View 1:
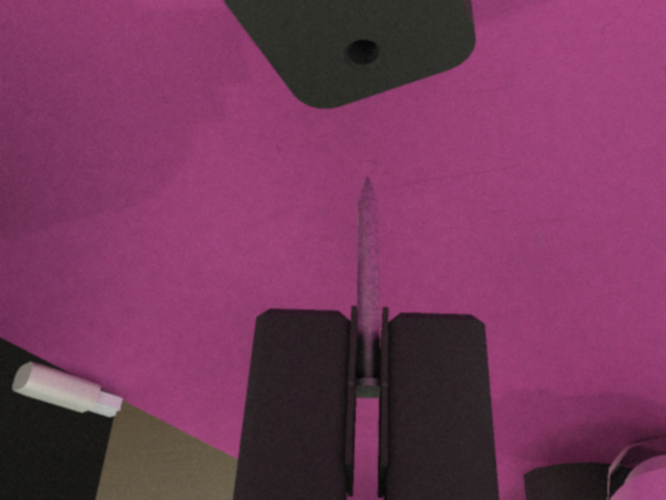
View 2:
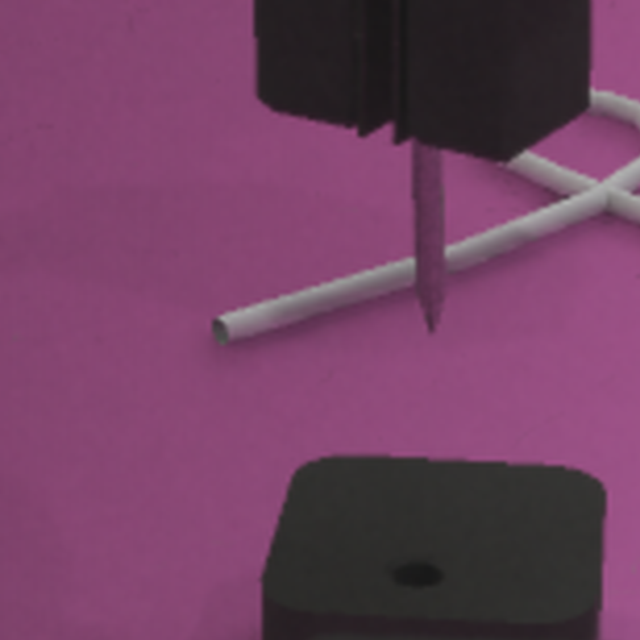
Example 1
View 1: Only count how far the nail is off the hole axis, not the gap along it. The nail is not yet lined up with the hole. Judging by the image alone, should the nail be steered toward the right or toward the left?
Toward the left

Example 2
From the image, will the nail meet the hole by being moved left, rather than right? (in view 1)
Yes

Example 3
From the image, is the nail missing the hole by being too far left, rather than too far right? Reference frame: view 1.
No

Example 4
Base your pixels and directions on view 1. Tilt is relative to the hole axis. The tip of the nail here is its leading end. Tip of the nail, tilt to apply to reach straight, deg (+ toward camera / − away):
-6°

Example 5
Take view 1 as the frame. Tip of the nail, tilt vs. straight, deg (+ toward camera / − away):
6°
